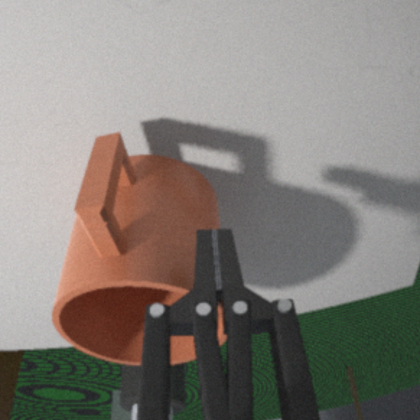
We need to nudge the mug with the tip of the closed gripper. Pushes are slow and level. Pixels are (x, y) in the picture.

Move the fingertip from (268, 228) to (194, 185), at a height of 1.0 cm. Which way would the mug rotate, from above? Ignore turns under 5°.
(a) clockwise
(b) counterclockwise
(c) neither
b
